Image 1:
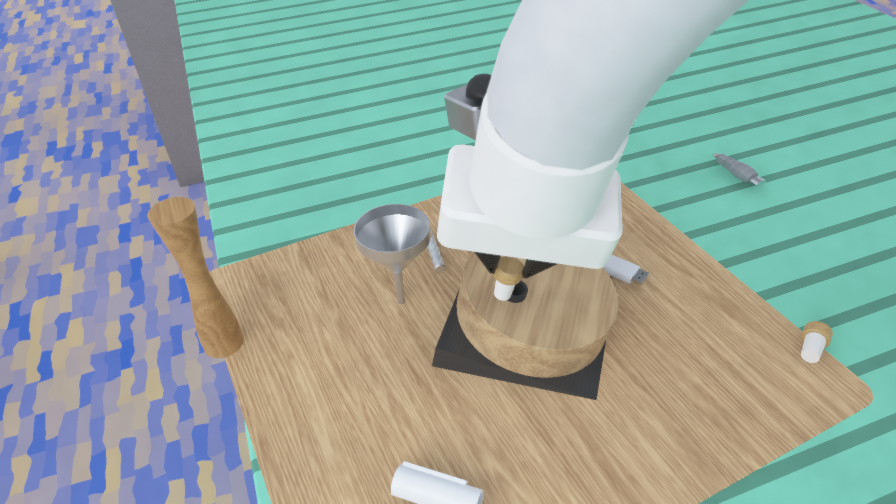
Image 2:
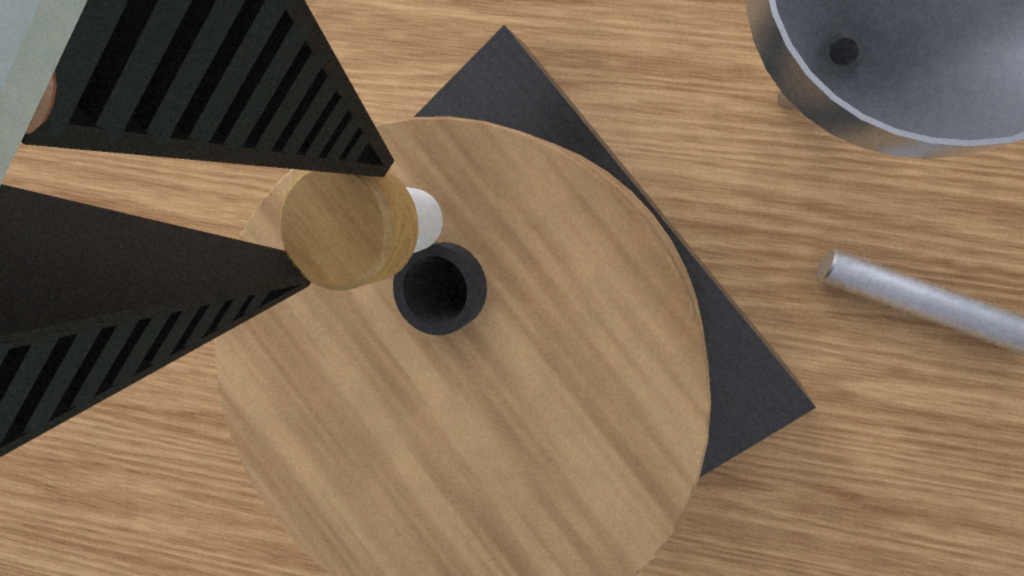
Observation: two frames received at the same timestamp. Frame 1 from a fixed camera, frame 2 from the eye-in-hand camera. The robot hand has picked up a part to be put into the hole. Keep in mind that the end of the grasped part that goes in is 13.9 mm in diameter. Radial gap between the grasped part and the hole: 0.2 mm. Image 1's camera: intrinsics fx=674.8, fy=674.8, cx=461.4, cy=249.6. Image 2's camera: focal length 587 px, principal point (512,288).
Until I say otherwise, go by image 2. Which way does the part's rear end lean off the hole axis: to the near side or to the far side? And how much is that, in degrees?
Near side, 1°
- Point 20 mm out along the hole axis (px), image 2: (387,309)
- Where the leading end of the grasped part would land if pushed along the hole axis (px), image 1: (501,297)
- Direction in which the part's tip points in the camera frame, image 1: [-0.14, 0.72, 0.68]
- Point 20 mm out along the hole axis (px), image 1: (521,268)
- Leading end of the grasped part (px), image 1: (502,294)
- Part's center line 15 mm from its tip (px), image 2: (377,223)
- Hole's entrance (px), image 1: (515,287)
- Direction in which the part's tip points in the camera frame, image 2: [0.26, -0.15, 0.95]
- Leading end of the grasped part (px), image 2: (414,219)
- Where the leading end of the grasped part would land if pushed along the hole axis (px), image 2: (420,219)
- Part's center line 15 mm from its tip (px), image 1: (506,279)
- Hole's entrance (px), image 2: (434,290)
